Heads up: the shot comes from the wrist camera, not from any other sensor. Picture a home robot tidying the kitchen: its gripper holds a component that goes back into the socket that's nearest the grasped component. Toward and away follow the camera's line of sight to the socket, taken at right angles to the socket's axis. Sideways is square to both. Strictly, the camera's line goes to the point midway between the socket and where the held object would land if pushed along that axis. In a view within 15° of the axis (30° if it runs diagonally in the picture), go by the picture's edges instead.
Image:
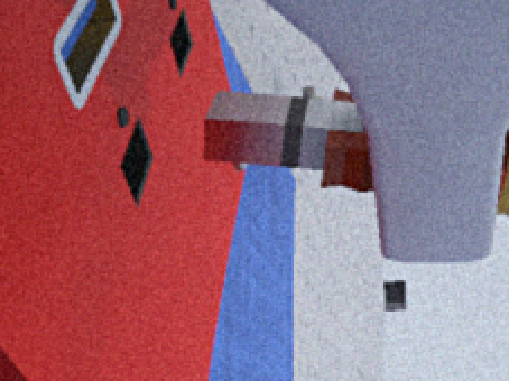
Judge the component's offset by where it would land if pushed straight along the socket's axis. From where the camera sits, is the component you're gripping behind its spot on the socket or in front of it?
In front

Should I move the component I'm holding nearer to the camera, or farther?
I should move it farther.

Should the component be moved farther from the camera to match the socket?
Yes

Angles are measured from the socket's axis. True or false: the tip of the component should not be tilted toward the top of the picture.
True

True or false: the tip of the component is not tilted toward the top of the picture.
False

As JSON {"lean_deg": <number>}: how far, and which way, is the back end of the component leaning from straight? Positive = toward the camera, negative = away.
{"lean_deg": -7.0}

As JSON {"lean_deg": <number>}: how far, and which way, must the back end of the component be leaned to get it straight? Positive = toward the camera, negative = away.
{"lean_deg": 7.0}

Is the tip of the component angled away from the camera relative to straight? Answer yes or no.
no

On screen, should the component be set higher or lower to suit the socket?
lower

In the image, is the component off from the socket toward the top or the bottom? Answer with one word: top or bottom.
top
